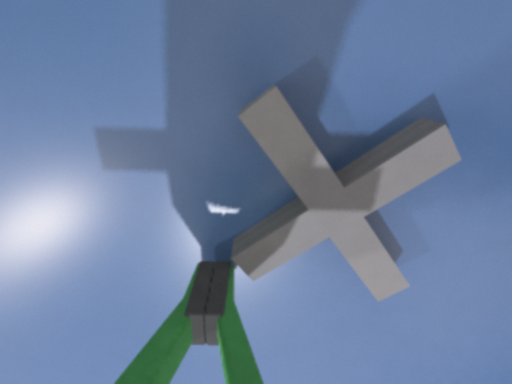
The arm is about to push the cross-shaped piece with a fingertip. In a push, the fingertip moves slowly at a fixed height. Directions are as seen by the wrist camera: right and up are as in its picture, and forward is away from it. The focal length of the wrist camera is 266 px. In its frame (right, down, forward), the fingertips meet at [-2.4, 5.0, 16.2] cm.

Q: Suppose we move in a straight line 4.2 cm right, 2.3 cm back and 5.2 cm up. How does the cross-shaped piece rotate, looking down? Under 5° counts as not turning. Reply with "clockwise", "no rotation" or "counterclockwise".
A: clockwise

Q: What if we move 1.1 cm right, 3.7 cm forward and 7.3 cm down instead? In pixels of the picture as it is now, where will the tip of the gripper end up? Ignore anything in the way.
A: [238, 356]
